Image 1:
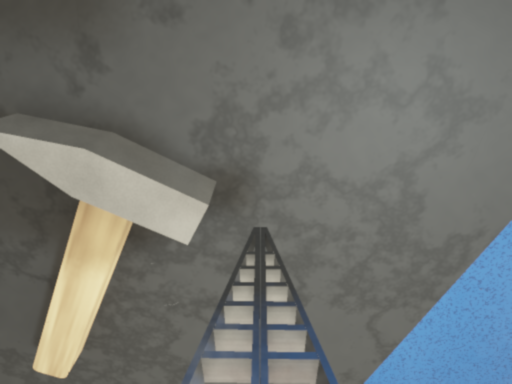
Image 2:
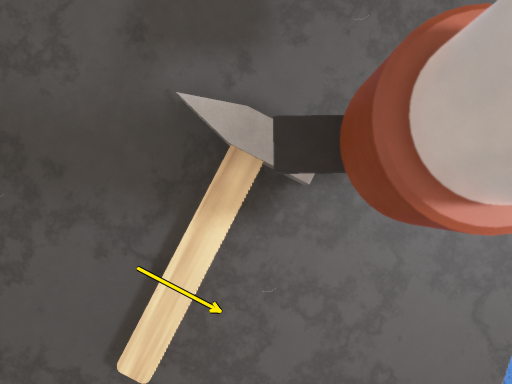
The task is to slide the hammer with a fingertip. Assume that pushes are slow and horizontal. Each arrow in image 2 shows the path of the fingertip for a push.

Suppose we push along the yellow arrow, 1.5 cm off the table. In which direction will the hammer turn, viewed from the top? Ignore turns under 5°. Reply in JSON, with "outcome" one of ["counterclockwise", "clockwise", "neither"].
{"outcome": "counterclockwise"}
